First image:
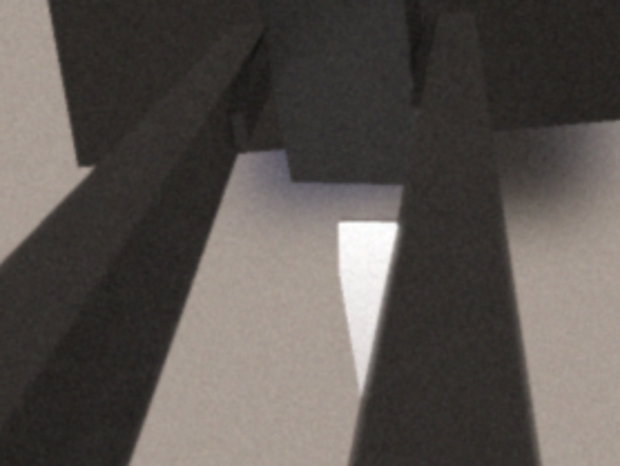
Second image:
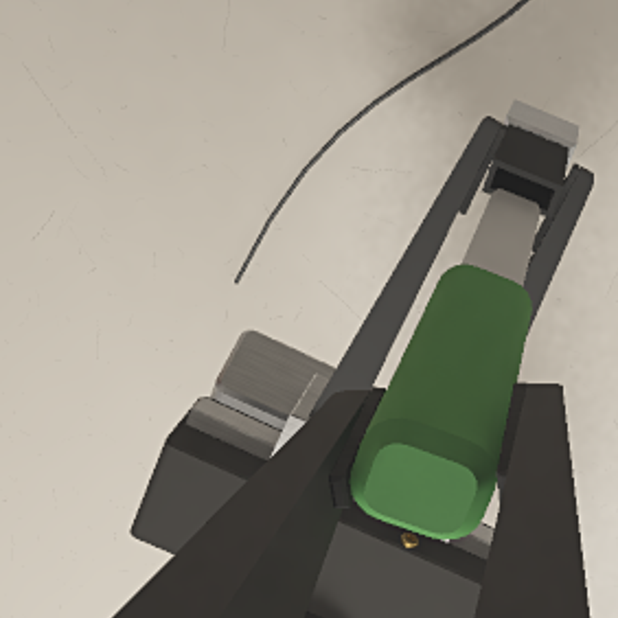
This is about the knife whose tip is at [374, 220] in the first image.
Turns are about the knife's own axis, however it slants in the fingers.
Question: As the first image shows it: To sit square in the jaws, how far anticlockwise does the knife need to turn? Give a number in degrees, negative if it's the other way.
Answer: -24.6
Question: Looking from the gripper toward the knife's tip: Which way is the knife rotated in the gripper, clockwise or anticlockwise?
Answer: clockwise
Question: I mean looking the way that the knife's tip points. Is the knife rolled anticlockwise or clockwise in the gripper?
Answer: clockwise
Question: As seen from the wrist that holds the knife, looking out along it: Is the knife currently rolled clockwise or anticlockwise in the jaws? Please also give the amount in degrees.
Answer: clockwise, 24.6 degrees
